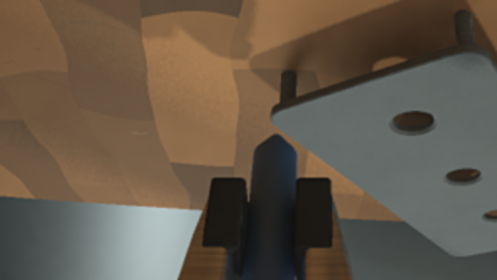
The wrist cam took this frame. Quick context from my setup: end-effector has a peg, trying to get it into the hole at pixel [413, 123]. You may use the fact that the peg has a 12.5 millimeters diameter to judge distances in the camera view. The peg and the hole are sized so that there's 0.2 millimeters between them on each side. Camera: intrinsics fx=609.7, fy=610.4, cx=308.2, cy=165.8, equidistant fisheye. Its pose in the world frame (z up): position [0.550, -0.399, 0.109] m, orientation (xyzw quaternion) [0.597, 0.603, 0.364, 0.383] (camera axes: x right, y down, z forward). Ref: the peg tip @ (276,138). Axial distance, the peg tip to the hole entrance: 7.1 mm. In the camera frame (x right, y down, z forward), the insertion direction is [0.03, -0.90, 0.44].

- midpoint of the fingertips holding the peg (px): (272,202)
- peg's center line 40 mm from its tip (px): (270,247)
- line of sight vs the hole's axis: 60°
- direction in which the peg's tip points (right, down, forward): [0.00, -0.70, 0.71]
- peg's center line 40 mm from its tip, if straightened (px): (268,271)
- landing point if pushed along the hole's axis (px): (277,117)
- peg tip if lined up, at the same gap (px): (414,144)
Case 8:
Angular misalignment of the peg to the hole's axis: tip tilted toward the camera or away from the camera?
away
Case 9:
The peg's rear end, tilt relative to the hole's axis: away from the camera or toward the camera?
toward
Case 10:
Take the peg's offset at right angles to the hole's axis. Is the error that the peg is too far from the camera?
No
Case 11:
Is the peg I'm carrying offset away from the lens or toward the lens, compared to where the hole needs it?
It's offset toward the lens.
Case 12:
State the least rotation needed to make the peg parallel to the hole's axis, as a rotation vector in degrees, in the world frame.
[2, 19, 0]
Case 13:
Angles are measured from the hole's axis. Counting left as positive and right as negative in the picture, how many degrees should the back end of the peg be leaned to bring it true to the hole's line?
3°
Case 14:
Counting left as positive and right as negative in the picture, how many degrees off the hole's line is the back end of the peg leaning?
-3°
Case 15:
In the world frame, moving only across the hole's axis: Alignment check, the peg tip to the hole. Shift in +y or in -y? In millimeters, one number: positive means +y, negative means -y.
40.8
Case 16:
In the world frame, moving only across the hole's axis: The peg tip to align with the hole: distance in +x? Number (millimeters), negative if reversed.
1.7
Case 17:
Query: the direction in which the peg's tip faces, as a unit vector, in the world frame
[0.33, -0.03, -0.94]
